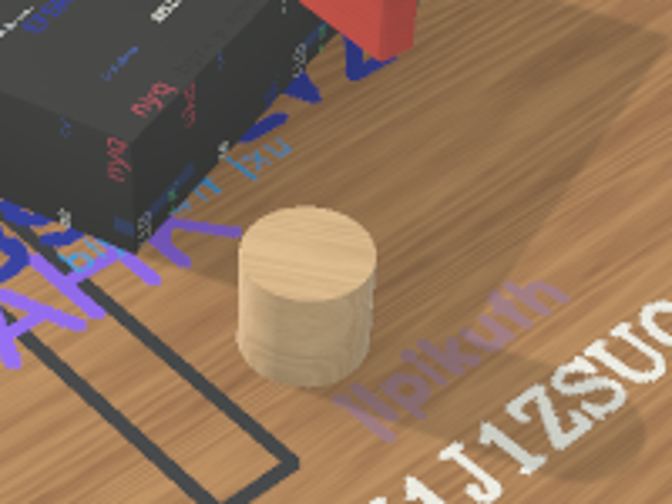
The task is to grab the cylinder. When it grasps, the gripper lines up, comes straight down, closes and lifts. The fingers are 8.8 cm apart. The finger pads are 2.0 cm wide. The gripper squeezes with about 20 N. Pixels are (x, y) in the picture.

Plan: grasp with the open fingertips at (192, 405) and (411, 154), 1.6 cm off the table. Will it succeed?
Yes
